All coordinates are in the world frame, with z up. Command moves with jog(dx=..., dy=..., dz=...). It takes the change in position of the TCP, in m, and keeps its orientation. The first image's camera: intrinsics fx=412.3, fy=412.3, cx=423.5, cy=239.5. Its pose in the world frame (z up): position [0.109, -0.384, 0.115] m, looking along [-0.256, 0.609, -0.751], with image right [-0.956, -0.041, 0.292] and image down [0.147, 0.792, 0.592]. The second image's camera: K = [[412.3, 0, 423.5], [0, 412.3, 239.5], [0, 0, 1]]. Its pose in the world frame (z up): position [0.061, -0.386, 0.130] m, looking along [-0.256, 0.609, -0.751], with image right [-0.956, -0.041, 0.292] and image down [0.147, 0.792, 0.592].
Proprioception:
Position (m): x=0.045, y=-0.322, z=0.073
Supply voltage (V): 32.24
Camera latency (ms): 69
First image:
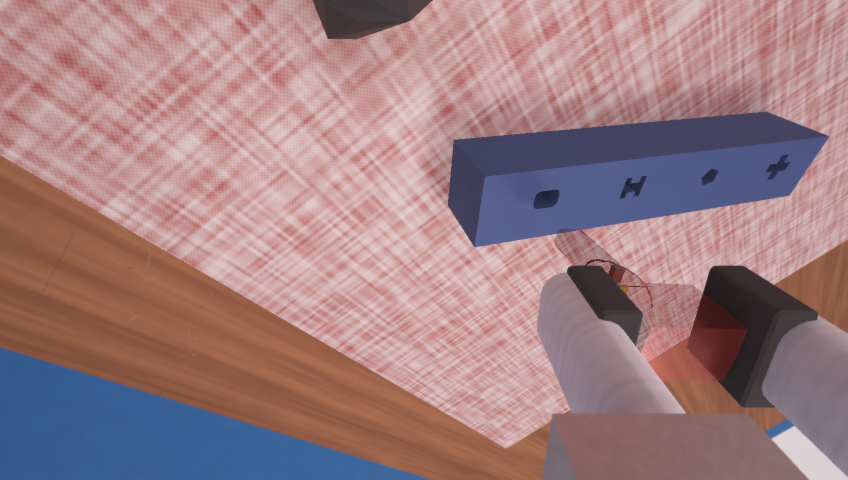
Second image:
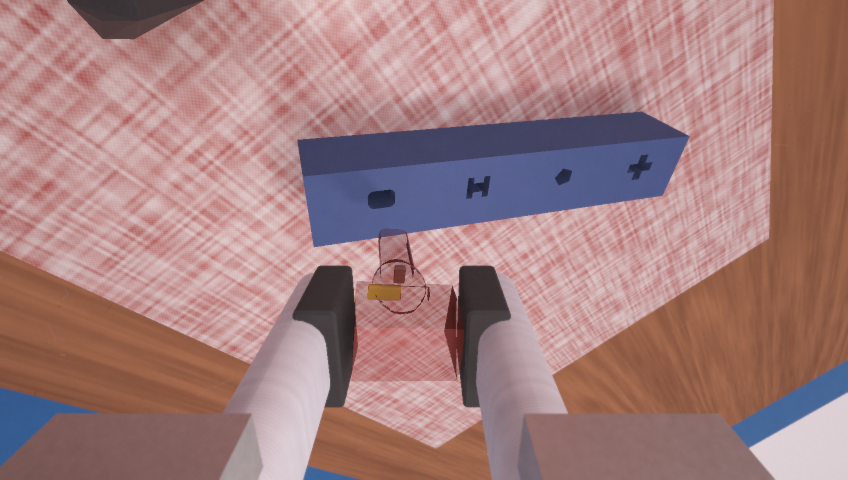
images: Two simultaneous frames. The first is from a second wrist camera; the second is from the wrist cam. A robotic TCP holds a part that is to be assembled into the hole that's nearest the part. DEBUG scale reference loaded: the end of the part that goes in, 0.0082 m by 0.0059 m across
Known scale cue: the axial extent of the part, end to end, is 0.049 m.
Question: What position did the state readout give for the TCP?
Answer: x=0.045, y=-0.322, z=0.073
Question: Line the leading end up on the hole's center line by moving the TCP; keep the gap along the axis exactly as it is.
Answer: jog(dx=0.000, dy=-0.004, dz=0.000)
